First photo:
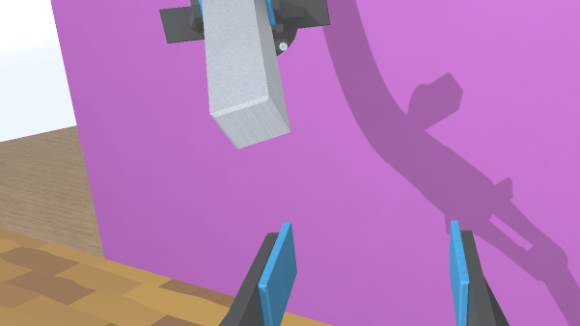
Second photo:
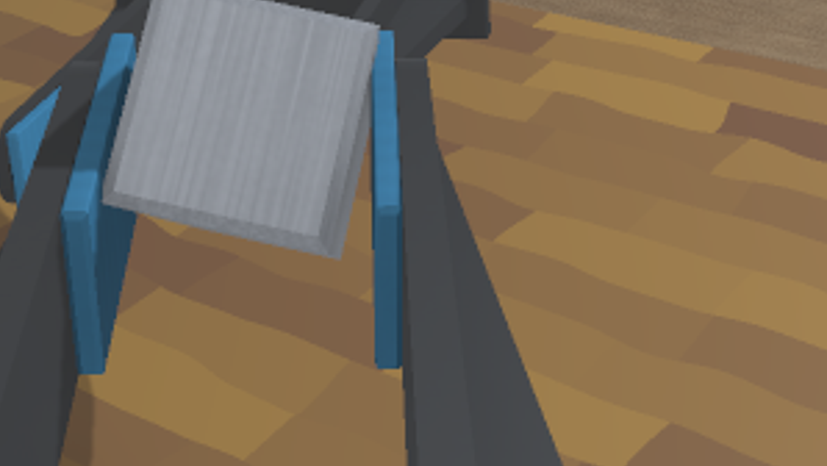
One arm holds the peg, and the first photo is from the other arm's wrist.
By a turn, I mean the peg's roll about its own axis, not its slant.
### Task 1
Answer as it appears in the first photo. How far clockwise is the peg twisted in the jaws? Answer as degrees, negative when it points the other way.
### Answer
-13
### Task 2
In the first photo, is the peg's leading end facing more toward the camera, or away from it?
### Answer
Toward
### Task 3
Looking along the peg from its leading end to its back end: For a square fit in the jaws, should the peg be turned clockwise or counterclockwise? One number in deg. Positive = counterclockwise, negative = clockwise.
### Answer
-13
